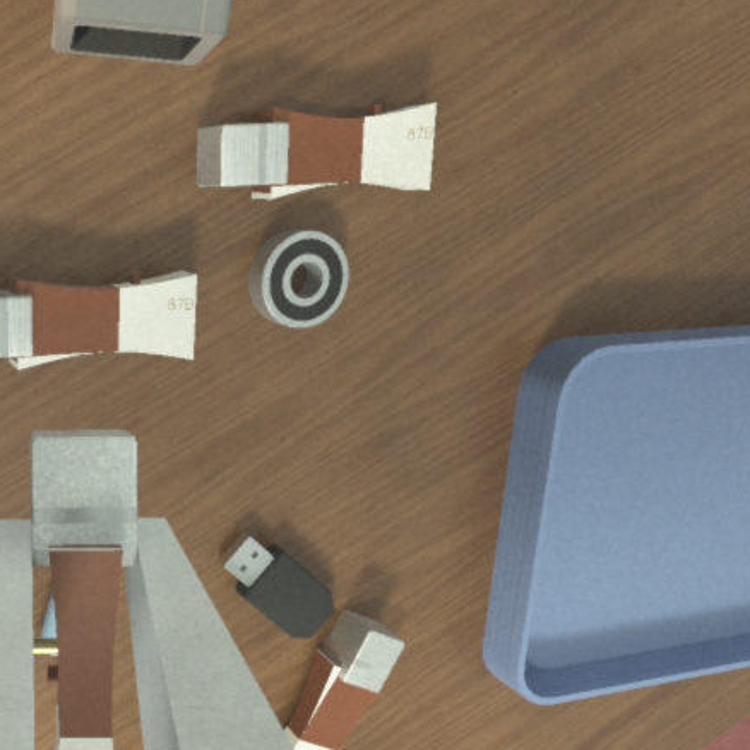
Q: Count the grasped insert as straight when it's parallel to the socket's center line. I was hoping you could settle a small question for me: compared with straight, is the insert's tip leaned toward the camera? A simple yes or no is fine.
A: No

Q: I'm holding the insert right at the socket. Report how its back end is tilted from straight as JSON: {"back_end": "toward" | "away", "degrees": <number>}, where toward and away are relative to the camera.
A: {"back_end": "toward", "degrees": 9}

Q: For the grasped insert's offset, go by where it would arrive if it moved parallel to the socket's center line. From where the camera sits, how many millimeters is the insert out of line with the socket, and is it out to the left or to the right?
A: 1 mm, to the left

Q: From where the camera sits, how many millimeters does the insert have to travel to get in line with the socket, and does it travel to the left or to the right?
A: 1 mm, to the right

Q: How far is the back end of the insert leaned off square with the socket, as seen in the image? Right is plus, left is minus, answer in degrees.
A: 6°

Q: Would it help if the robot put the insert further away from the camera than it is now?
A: No
